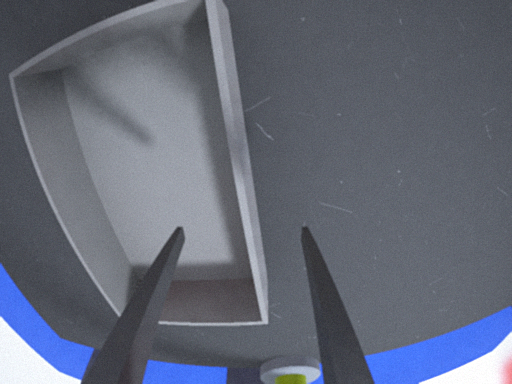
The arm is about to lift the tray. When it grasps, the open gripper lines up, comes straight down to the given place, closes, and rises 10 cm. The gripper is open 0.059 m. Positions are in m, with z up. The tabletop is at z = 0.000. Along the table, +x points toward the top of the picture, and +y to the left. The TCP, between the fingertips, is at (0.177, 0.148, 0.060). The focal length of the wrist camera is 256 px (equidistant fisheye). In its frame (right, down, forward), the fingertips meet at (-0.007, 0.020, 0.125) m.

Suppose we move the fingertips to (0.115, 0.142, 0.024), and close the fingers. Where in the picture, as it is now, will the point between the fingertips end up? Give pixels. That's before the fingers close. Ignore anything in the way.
(255, 268)

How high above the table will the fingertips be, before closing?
0.024 m

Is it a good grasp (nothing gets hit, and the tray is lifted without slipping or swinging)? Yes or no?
Yes
